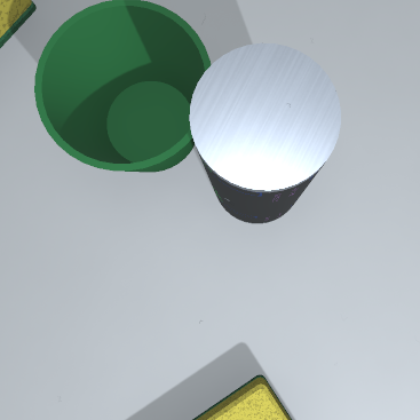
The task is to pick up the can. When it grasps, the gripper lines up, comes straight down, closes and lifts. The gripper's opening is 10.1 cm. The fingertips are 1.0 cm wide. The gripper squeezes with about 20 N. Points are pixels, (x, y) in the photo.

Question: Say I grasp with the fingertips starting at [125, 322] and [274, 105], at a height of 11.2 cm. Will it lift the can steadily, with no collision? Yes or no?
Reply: No
